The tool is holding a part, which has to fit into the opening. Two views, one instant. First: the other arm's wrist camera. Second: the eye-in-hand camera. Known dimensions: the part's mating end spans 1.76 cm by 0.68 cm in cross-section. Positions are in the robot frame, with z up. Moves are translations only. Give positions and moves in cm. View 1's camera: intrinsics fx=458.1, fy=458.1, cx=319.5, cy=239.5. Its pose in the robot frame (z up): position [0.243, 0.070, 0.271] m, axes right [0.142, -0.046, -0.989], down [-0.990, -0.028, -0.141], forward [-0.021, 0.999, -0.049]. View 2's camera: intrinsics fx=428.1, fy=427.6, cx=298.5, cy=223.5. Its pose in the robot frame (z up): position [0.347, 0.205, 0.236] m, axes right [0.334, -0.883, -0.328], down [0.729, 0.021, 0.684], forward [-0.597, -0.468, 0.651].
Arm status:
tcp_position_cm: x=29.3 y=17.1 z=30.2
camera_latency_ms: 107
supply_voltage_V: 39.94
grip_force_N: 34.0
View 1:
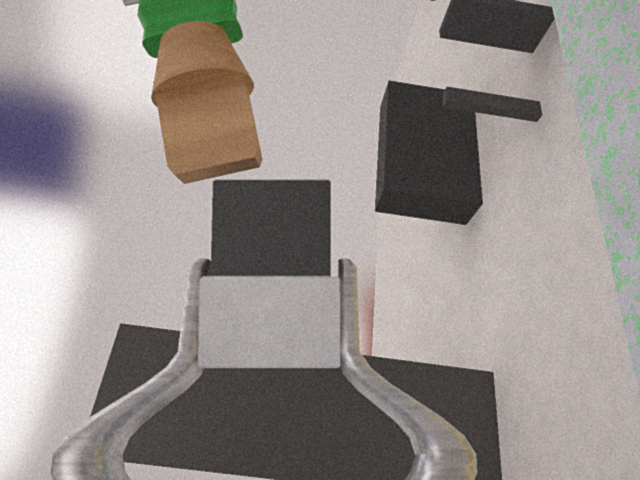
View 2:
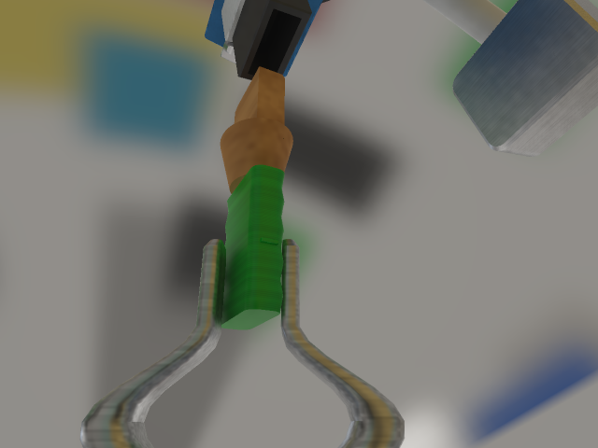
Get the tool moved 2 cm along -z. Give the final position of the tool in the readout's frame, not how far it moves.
x=29.3 y=17.1 z=28.2

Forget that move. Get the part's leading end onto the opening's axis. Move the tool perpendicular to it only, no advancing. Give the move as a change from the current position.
x=0.2 y=-0.1 z=-1.1
